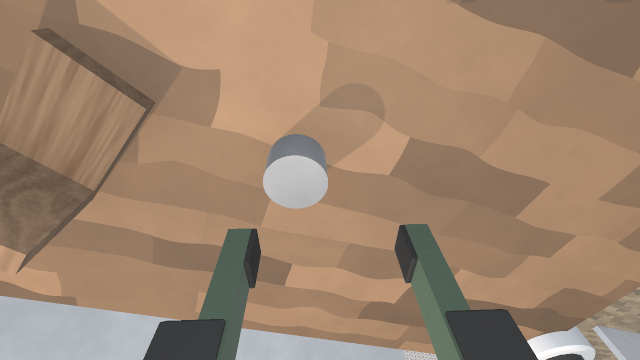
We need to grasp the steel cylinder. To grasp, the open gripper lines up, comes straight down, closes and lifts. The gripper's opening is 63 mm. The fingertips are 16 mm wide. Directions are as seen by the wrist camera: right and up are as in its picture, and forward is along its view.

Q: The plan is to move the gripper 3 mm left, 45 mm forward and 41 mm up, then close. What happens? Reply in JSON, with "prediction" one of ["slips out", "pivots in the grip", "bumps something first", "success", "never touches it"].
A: {"prediction": "bumps something first"}
